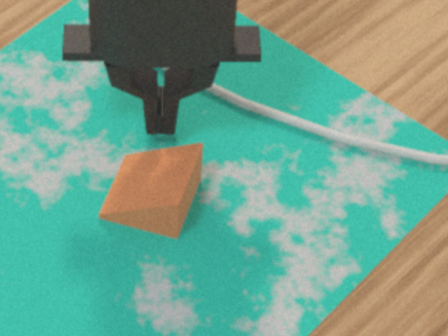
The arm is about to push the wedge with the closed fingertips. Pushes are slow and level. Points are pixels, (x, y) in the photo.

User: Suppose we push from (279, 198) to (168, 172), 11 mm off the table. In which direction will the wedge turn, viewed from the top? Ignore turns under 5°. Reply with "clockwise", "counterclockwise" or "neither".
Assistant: counterclockwise
